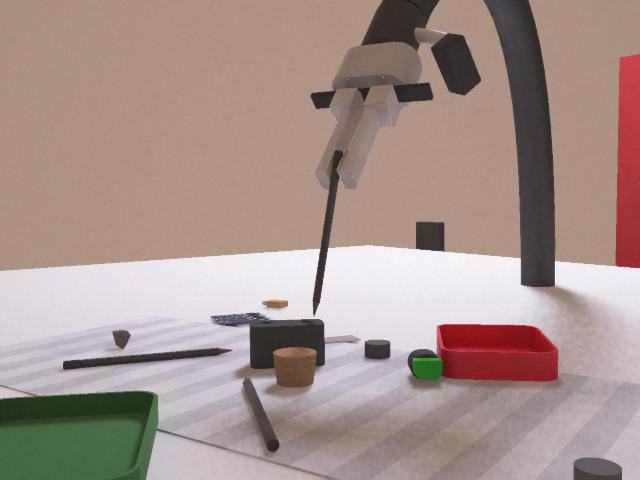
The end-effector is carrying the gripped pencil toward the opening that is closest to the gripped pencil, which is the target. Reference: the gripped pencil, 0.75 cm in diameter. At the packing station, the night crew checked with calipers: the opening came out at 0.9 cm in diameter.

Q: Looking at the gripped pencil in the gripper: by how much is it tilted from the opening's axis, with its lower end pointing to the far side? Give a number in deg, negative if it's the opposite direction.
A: 5
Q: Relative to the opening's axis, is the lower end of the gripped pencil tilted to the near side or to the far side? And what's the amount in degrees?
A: far side, 5°
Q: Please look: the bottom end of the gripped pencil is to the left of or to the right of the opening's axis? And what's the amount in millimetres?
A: right, 7.3 mm
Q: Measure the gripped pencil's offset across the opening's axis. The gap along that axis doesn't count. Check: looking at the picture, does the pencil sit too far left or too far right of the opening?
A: Too far right
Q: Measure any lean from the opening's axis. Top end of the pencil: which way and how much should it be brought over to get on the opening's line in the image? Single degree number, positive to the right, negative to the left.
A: -9°
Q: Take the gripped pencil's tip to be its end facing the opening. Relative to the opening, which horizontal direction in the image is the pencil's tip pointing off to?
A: Left
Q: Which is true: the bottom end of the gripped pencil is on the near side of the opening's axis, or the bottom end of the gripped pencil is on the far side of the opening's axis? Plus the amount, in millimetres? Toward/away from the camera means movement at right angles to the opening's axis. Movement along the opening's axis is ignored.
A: Unclear from this view: probably between 4.0 mm to the near side and 15.0 mm to the far side. I'd look again from closer, or from another side.
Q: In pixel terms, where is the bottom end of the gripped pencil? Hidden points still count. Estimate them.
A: (313, 316)
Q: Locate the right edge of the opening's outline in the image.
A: (310, 321)
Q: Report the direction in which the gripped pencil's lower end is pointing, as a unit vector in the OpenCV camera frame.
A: [-0.15, 0.98, 0.15]
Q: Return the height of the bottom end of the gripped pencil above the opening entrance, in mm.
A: 3.1 mm
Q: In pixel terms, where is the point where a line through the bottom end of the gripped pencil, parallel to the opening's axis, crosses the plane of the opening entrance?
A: (313, 320)
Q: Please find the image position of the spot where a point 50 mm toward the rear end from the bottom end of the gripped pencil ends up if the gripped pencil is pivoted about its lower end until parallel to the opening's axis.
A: (313, 259)
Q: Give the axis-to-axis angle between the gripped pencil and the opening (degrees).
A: 10°
